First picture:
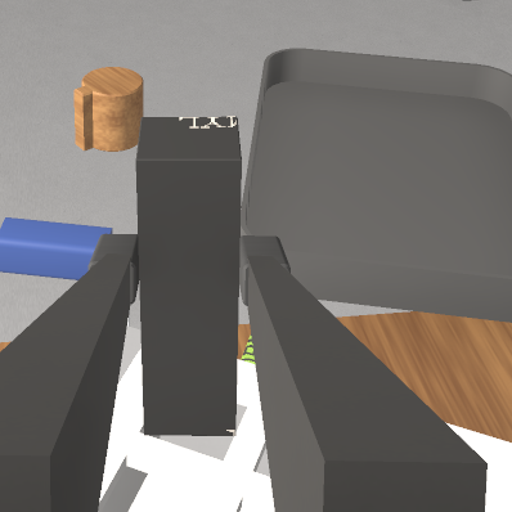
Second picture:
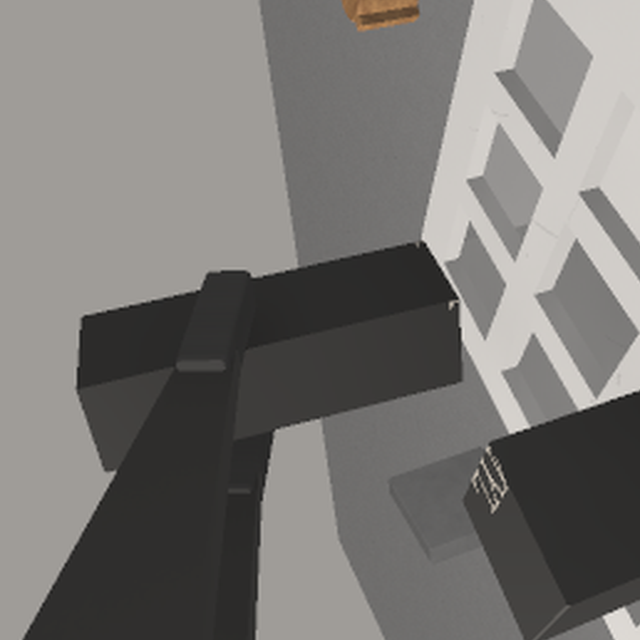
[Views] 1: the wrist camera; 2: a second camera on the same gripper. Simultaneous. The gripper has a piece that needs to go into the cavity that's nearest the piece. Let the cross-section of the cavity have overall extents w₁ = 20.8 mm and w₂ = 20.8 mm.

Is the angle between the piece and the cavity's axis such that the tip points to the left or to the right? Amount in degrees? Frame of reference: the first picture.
2.4° right
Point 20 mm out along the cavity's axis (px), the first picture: [200, 352]
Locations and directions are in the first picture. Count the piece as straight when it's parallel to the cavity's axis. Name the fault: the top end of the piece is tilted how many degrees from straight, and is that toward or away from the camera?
6.2 degrees away from the camera
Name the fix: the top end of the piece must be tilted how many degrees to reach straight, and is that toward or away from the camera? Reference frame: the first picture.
6.2 degrees toward the camera
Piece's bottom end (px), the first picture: [190, 405]
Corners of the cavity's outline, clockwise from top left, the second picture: [459, 202], [506, 284], [485, 341], [443, 262]
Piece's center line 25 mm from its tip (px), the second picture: [319, 338]
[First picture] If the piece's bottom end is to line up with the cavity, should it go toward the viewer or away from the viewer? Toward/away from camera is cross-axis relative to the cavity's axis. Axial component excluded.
Away
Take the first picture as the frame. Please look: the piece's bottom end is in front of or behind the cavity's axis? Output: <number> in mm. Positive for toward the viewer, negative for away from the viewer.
6.1
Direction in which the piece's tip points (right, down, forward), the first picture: [0.01, 0.91, 0.42]
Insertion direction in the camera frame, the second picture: [0.94, -0.21, 0.27]
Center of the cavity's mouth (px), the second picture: [472, 272]
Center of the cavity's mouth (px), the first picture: [196, 414]
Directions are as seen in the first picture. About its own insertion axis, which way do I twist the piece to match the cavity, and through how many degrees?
Clockwise, through 21.0 degrees.
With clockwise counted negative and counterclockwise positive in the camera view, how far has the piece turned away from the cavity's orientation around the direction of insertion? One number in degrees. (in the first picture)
+21.0°
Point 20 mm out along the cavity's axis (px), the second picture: [381, 297]
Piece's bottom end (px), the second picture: [443, 309]
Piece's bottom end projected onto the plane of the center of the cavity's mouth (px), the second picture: [486, 296]
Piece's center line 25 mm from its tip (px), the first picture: [189, 314]
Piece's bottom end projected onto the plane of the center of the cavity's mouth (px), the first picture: [188, 434]
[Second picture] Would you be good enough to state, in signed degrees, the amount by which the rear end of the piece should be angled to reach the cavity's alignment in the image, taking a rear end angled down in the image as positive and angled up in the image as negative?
+2.4°
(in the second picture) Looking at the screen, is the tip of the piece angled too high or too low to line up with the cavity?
Too low
